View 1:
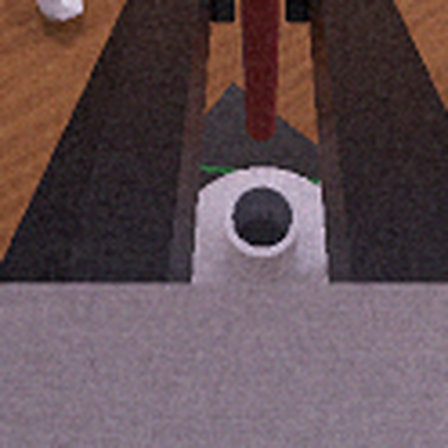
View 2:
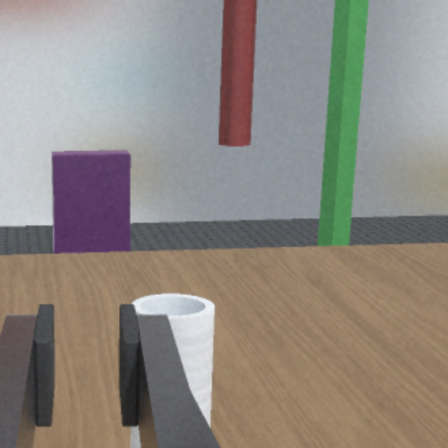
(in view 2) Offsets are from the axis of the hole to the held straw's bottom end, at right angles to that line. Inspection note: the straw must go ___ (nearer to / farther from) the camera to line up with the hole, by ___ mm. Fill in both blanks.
Farther from, 3 mm
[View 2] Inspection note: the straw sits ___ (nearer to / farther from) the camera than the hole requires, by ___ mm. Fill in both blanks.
Nearer to, 3 mm
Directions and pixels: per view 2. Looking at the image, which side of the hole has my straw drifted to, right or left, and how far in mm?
Right, 9 mm
